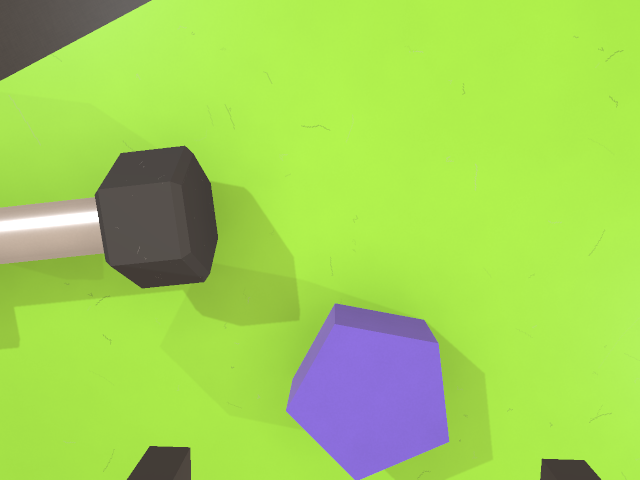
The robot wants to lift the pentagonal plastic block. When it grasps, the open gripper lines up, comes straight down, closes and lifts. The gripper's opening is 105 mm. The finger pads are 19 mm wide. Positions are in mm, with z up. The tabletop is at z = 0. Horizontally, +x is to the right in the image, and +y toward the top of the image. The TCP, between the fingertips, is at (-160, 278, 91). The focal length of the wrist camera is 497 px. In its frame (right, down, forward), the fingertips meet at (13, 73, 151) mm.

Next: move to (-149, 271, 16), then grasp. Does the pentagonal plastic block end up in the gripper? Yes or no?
Yes
